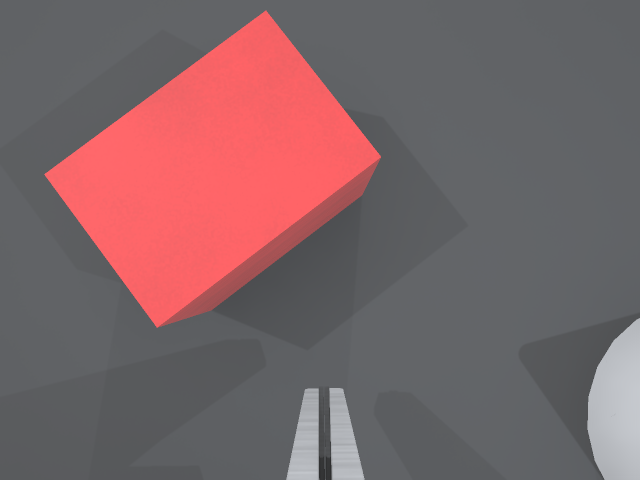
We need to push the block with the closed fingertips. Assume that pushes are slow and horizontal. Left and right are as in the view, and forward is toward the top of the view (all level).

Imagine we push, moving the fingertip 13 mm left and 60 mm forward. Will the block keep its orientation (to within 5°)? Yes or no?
No
